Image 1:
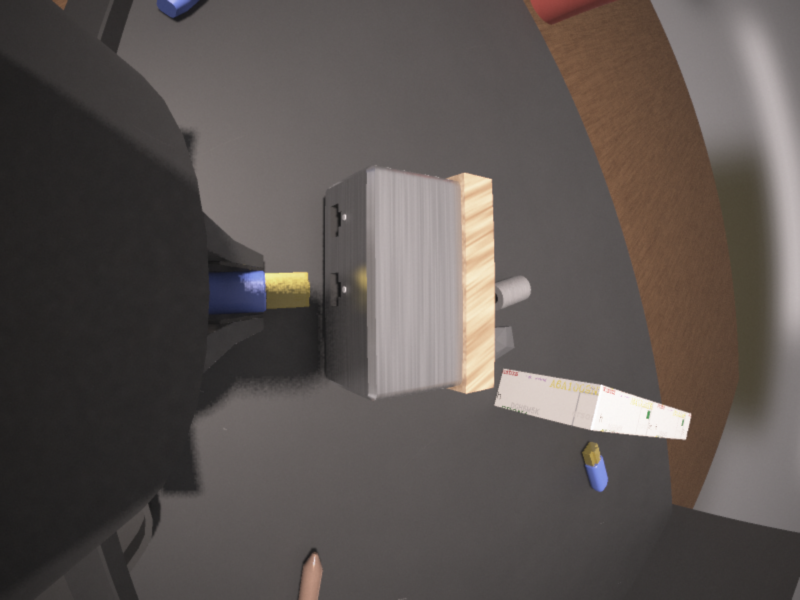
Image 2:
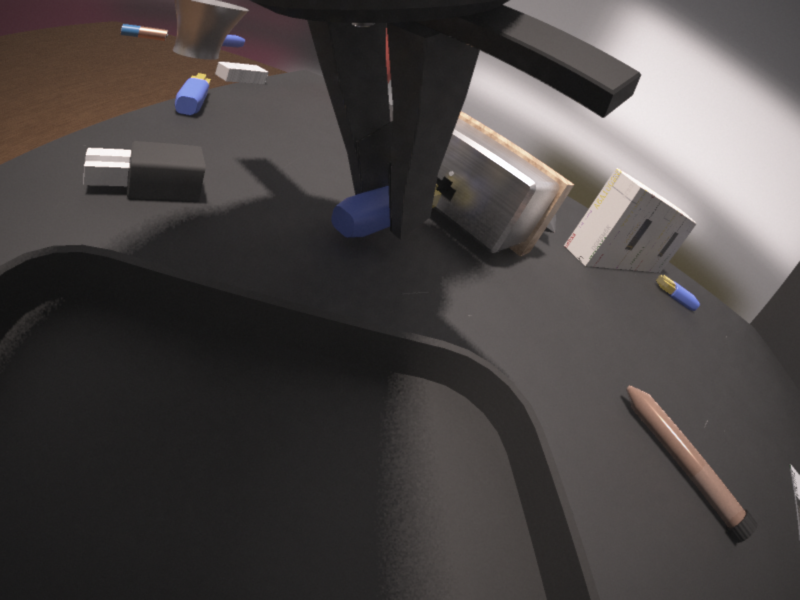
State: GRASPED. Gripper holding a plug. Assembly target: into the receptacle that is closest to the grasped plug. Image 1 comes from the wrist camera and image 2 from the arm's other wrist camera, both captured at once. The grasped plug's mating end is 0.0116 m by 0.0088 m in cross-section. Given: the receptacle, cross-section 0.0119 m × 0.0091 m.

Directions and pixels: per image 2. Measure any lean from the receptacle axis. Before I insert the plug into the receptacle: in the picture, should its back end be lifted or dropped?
Lifted
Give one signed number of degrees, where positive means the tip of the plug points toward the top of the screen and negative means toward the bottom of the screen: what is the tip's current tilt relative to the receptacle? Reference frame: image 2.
9
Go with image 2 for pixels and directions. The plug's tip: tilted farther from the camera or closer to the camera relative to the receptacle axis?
Closer
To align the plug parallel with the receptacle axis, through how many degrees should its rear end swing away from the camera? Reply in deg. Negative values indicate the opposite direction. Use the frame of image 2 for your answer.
-4
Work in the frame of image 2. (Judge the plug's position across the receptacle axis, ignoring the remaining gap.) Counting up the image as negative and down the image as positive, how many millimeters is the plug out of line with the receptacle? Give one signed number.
+1 mm
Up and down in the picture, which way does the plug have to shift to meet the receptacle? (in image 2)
Up
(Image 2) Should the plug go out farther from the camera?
No
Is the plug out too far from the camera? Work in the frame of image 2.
Yes
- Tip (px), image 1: [306, 289]
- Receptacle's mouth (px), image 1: [334, 289]
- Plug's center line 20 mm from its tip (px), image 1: [249, 291]
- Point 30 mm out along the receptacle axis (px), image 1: [251, 290]
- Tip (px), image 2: [429, 192]
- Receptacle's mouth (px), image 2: [442, 189]
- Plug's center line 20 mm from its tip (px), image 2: [398, 202]
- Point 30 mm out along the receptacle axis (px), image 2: [402, 192]
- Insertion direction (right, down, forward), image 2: [0.59, -0.23, 0.77]
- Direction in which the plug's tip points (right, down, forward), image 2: [0.63, -0.37, 0.68]
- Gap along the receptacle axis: 10 mm
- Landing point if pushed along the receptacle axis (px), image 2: [441, 191]
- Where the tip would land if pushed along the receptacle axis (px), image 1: [332, 289]
